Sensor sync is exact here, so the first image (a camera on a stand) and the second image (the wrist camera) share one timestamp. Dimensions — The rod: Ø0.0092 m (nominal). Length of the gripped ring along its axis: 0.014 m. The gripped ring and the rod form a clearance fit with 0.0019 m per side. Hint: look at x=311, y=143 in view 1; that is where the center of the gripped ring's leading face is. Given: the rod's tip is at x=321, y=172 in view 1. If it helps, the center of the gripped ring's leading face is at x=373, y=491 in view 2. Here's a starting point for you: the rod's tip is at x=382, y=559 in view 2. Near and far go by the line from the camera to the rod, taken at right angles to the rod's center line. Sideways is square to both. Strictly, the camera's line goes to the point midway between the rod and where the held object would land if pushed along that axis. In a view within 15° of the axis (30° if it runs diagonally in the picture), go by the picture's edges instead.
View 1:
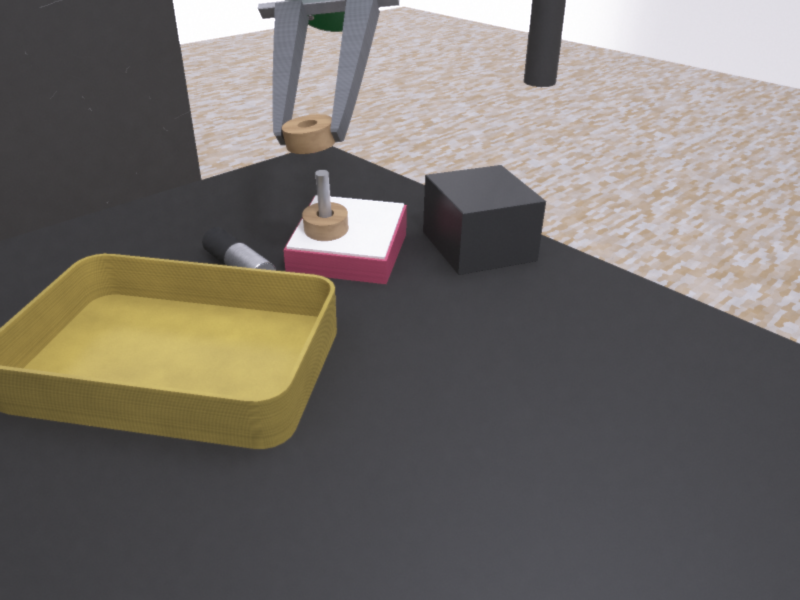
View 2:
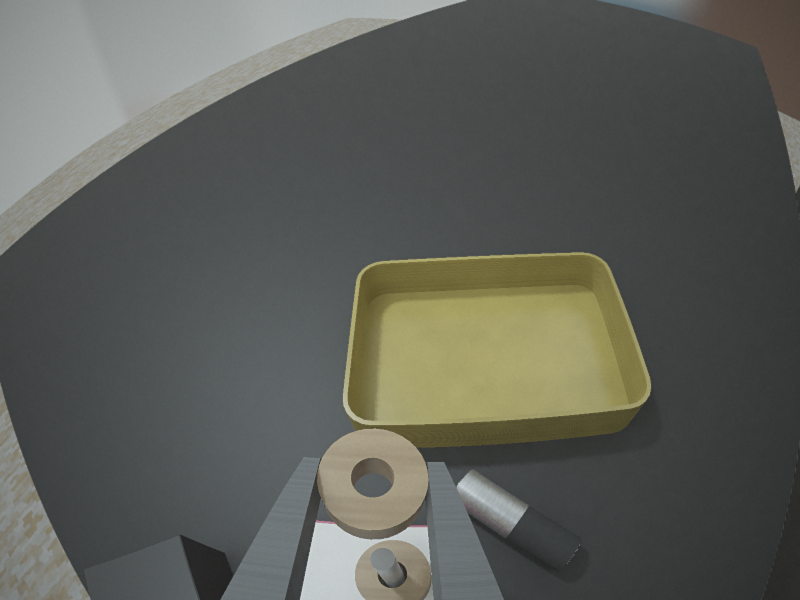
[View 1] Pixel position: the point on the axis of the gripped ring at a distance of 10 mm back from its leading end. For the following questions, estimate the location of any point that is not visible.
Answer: x=308, y=129
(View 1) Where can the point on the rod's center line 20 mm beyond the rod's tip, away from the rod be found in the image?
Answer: x=319, y=146
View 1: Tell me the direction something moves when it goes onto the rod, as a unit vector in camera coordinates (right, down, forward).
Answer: [0.00, 0.78, 0.63]
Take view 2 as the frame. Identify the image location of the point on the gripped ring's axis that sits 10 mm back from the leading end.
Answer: x=372, y=481
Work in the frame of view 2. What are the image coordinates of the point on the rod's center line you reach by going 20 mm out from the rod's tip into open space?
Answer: x=374, y=546
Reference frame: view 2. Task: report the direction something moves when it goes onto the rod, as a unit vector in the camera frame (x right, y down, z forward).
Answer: [0.09, 0.72, 0.68]
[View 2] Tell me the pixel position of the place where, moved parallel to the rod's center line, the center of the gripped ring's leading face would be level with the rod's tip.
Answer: x=384, y=518
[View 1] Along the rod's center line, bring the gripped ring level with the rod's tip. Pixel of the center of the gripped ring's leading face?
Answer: x=315, y=184
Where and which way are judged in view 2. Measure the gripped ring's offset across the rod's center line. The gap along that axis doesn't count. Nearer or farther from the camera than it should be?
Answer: farther
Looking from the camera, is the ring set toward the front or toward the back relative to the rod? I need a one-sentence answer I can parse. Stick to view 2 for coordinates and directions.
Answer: It is set toward the back.
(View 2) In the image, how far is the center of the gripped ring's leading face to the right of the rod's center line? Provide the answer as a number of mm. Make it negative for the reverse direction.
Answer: 7.8
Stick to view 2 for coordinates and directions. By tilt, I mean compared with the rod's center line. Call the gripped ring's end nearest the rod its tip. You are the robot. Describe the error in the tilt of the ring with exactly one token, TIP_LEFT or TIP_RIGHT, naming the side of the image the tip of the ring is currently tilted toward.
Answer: TIP_LEFT
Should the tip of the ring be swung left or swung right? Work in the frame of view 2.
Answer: It should be swung right.
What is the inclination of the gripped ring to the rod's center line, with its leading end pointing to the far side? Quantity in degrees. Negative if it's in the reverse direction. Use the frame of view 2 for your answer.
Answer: 6
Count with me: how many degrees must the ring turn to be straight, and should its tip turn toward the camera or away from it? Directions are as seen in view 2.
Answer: 6 degrees, toward the camera.
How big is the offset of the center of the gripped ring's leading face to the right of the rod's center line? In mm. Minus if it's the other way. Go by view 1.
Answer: -5.1
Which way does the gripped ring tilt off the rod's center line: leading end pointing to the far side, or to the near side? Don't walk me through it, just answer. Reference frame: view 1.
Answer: near side
